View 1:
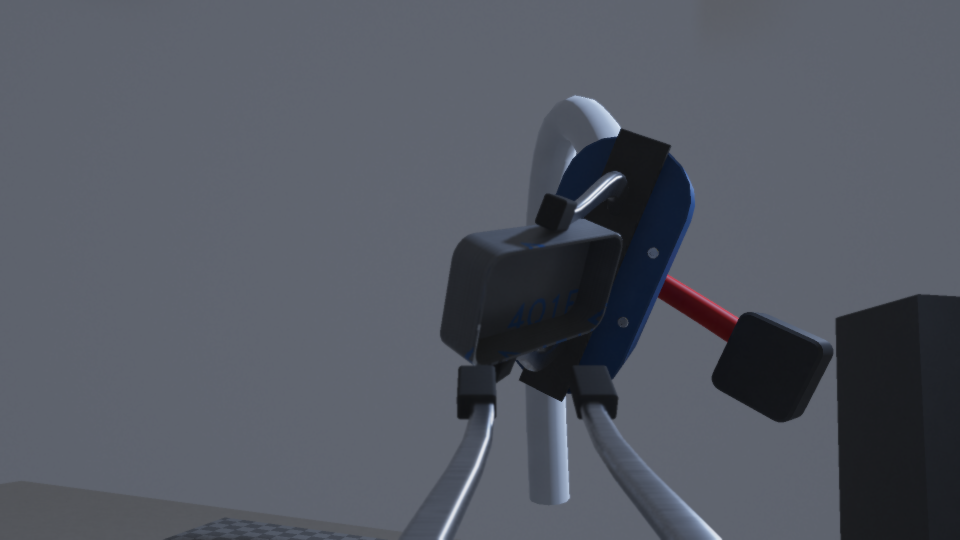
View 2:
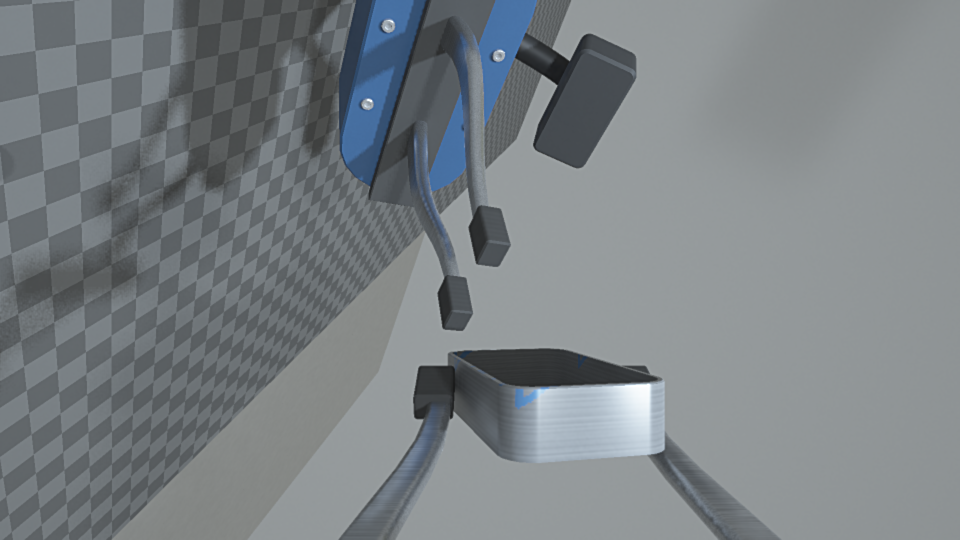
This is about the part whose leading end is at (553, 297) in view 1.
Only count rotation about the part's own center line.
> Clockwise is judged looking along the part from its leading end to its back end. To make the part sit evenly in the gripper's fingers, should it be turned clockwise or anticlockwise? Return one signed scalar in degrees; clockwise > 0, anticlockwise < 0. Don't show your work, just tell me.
14
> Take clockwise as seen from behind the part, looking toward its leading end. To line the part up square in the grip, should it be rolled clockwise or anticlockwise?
anticlockwise
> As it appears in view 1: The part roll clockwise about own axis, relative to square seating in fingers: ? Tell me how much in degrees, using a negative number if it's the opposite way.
-14
